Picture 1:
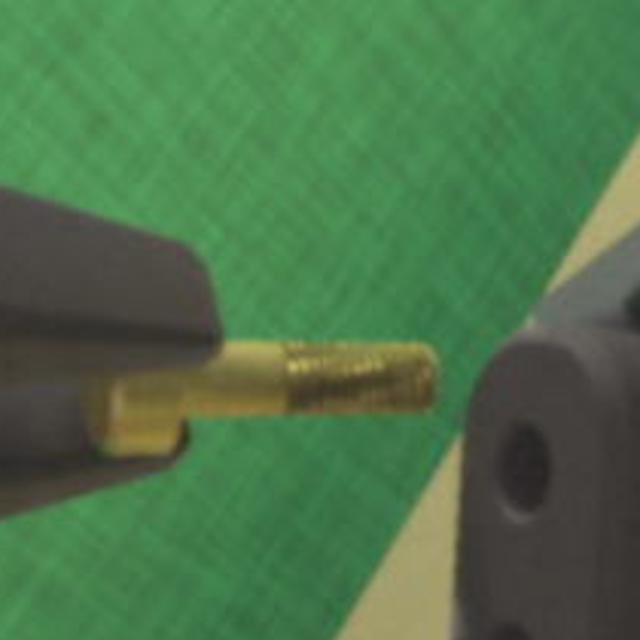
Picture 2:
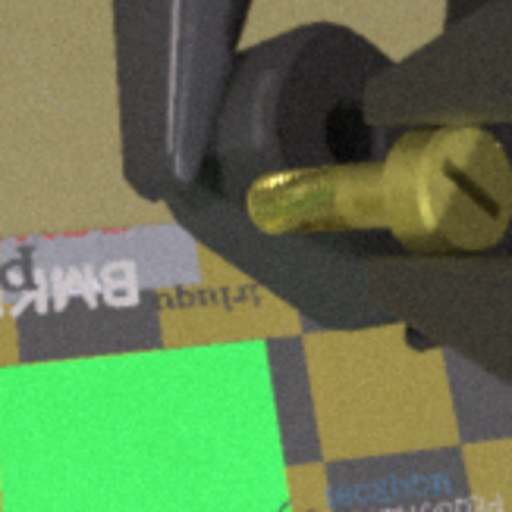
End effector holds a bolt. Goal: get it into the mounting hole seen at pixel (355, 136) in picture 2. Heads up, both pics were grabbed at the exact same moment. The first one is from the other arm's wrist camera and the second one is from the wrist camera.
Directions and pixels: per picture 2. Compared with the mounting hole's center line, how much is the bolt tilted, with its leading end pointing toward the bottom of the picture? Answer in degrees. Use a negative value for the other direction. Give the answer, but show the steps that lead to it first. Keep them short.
Leading end at x=271, y=203
20 mm back along its center line: x=445, y=191
If it were straight, that would be at x=440, y=154
The difference has a component of 36.3 px toward the bottom of the picture
At about 14.07 px/mm, that's 36.3 / 14.07 = 2.6 mm
Its tail end leans asin(2.6 / 20) = 7° that way, so its leading end points toward the top of the picture
Final answer: -7

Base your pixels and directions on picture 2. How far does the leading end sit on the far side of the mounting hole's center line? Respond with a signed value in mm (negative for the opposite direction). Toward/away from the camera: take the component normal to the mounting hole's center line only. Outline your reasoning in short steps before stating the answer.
Picture 2: leading end at x=271, y=203, mounting hole at x=355, y=136
Picture 1: leading end at x=423, y=379, mounting hole at x=521, y=470
Let g be the gap along the axis, d the offset away from picture 2's camera, and s the offset downward in picture 2
s ≈ 3.2 mm
In picture 2 it looks -8.0 mm out along the axis: 0.67 g + 0.74 d - 0.01 s = -8.0
In picture 1 it looks 7.1 mm out along the axis: 0.82 g - 0.41 d + 0.4 s = 7.1
Solving: g = 1.2 mm, d = -11.8 mm
Final answer: -11.8

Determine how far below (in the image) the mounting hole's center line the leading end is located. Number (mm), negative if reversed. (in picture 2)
3.2

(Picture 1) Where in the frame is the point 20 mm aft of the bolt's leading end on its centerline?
x=137, y=379

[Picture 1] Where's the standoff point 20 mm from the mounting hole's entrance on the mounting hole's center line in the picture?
x=237, y=454

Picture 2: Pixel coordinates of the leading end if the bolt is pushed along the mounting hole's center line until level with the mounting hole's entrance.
x=262, y=205

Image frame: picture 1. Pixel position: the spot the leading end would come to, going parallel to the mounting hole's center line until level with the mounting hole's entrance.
x=438, y=381
